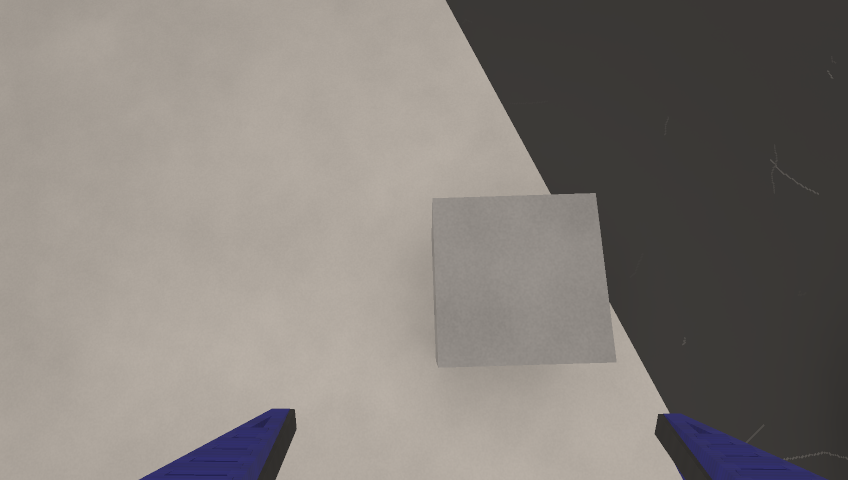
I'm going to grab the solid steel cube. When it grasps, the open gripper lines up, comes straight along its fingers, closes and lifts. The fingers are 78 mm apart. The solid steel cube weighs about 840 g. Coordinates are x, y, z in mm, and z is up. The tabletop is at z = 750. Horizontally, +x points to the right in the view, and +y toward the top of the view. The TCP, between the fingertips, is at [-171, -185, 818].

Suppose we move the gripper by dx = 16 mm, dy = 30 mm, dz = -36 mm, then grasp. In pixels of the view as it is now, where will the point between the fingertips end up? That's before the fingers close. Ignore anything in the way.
[513, 299]

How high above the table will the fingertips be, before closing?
31 mm

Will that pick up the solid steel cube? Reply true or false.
true

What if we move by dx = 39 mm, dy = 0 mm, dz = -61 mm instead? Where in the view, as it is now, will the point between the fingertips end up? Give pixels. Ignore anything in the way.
[569, 391]
